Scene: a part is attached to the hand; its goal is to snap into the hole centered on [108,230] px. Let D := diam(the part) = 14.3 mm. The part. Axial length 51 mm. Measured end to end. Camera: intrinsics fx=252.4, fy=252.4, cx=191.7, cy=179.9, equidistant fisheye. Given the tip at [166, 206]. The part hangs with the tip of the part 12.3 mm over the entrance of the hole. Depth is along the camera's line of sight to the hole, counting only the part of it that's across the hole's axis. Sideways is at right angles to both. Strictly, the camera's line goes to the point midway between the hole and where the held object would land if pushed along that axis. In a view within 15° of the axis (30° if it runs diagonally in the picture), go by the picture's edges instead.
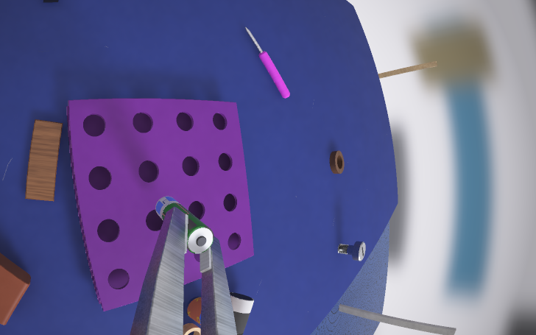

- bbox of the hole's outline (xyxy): [97, 219, 119, 242]
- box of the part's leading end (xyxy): [155, 196, 176, 217]
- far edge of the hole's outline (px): [119, 234]
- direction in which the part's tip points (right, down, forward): [-0.41, -0.22, 0.89]
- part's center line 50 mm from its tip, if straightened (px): [214, 213]
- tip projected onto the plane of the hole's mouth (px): [158, 205]
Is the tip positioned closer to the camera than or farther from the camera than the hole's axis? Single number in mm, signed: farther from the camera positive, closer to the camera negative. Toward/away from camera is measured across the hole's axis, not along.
27
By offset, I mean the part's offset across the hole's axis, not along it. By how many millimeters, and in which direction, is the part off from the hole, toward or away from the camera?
27 mm away from the camera
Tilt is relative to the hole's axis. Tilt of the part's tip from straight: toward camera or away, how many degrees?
Away, 2°
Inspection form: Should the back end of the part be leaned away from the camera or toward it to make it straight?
The back end should be leaned 2° away from the camera.
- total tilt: 16 deg
